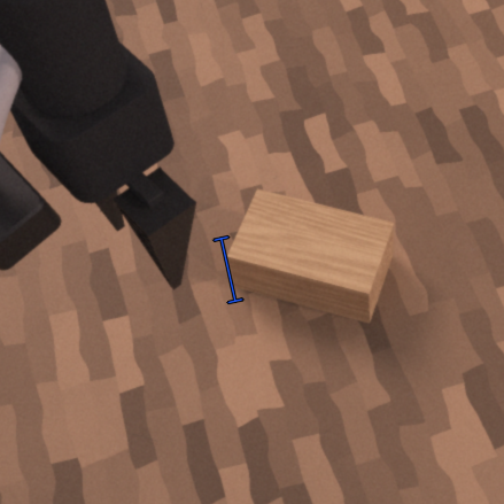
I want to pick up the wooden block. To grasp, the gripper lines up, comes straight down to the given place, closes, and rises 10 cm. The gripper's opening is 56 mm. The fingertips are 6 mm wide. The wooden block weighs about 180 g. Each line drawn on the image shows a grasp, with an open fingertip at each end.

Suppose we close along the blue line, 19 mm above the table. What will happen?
It slips out as the fingers close.
